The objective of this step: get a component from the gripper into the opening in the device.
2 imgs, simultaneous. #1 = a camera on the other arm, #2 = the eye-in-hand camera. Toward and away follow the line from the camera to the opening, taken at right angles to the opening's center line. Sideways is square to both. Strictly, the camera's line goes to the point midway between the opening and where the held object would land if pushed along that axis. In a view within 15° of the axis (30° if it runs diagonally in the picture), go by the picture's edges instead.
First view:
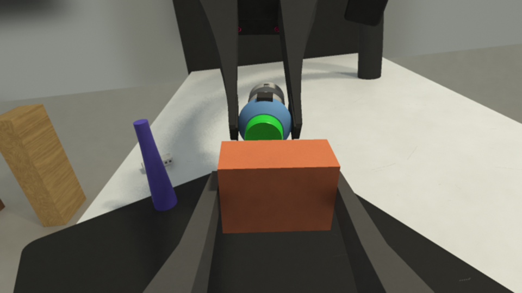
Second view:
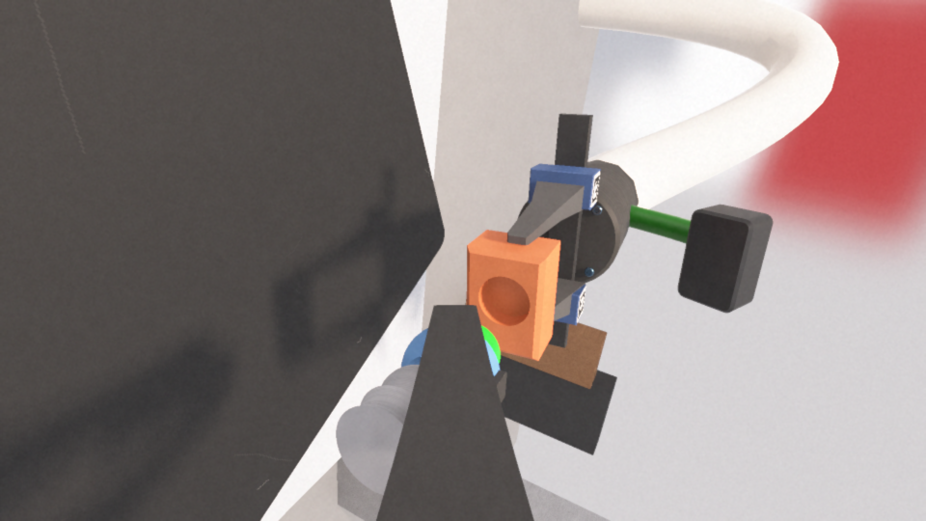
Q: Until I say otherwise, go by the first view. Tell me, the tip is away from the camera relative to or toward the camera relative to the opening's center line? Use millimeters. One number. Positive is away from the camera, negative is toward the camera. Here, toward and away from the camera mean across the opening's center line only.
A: +0.2

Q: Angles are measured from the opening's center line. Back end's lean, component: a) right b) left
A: a

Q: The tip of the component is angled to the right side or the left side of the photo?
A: It is angled to the left side.

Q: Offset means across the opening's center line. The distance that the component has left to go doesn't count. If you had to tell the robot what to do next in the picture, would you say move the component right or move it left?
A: I'd say move it right.

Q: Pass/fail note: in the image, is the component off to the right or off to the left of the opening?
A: Off to the left
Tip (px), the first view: (263, 139)
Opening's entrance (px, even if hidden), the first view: (278, 166)
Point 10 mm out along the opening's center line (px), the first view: (276, 154)
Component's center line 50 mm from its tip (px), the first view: (266, 102)
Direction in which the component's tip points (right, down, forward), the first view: [-0.05, 0.49, -0.87]
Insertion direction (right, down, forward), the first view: [0.04, 0.49, -0.87]
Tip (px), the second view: (473, 348)
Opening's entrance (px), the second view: (503, 301)
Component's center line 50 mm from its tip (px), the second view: (392, 436)
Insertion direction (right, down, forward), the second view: [0.43, -0.36, 0.83]
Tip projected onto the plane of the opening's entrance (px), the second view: (501, 313)
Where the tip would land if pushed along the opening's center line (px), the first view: (266, 168)
